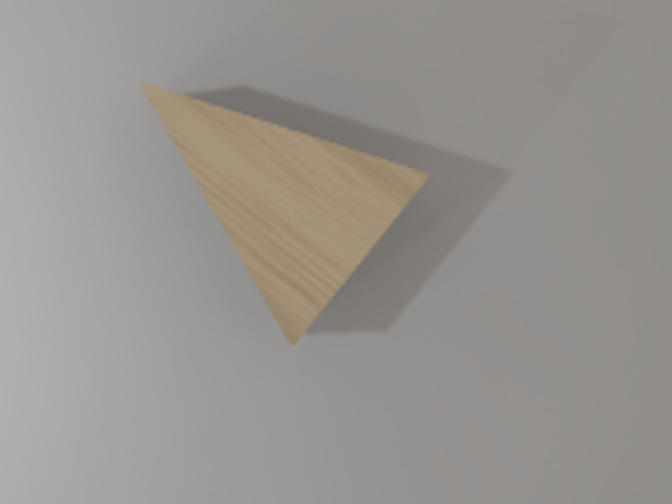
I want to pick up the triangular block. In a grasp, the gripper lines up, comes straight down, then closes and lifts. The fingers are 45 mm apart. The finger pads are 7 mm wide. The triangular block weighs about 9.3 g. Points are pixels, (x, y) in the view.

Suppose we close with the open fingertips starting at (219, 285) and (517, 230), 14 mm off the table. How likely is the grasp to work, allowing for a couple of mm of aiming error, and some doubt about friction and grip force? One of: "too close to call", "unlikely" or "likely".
too close to call
